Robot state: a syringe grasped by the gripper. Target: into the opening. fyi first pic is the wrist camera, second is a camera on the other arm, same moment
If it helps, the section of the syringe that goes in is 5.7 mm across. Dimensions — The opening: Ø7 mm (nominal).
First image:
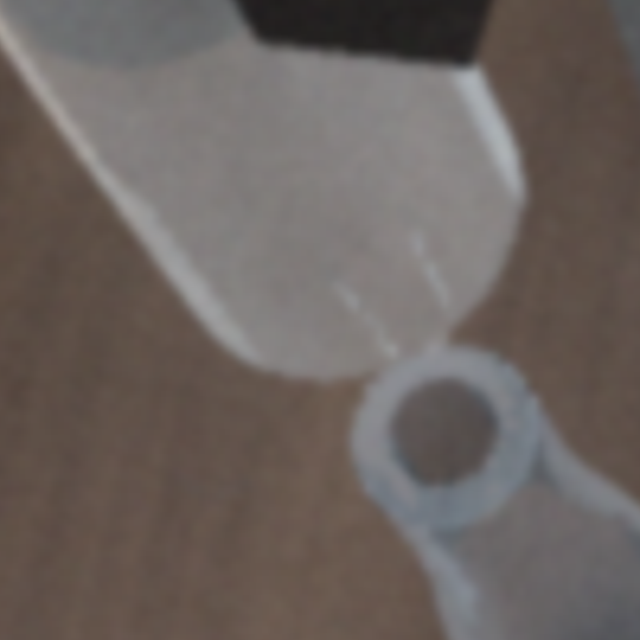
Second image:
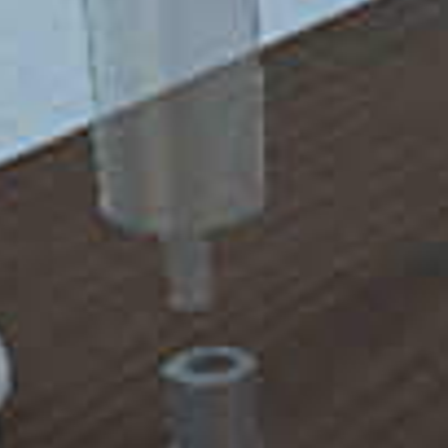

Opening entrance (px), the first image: (443, 432)
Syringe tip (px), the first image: (416, 323)
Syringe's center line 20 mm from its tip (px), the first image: (307, 147)
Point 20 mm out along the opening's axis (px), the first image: (352, 302)
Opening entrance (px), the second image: (210, 363)
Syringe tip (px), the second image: (190, 302)
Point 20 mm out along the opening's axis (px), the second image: (199, 209)
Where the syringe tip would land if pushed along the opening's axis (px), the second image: (195, 372)
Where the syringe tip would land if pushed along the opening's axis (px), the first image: (455, 382)
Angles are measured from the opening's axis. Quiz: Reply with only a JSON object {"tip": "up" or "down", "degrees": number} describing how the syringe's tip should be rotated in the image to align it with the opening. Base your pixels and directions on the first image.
{"tip": "up", "degrees": 4}
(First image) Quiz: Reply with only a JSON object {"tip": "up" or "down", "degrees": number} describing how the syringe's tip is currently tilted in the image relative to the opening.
{"tip": "down", "degrees": 4}
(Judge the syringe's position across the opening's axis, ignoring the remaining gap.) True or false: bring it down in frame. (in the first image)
True
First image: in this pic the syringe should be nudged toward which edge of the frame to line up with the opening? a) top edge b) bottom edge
b
